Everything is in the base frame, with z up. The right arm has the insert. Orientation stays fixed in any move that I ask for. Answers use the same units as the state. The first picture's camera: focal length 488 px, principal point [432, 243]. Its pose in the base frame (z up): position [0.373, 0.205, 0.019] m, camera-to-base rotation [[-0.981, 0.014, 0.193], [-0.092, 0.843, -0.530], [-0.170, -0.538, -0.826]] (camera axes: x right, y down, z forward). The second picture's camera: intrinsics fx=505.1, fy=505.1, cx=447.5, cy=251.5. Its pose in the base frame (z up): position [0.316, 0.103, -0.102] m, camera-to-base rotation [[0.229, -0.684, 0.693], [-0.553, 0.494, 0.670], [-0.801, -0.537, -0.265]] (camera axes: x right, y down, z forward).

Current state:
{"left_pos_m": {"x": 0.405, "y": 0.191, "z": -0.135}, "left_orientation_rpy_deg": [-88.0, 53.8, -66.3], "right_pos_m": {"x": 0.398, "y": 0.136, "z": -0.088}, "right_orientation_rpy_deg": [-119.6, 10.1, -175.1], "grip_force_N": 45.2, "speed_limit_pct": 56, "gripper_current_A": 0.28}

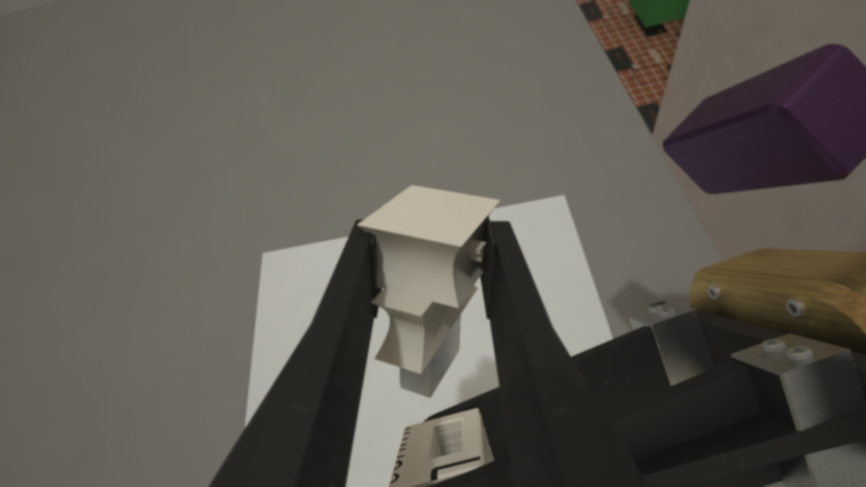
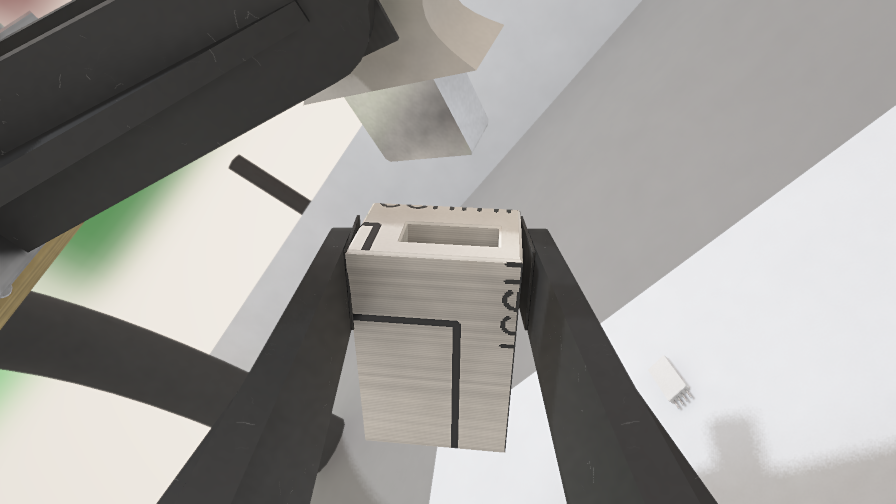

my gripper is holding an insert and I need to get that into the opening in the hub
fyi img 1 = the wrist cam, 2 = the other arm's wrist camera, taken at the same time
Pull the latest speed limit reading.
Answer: 56%

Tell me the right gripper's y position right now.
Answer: 0.136 m

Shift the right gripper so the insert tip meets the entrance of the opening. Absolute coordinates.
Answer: {"x": 0.395, "y": 0.151, "z": -0.103}
